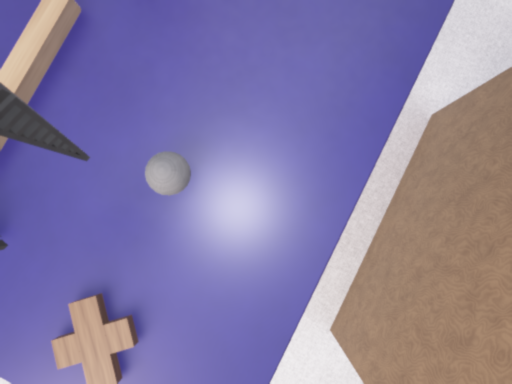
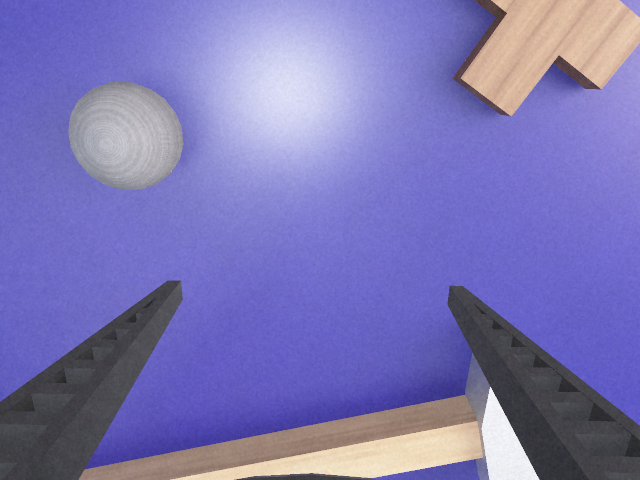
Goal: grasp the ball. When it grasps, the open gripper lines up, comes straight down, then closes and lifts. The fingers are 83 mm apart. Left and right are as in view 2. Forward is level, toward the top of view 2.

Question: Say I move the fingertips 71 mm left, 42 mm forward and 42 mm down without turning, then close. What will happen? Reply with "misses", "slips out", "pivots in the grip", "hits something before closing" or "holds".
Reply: holds
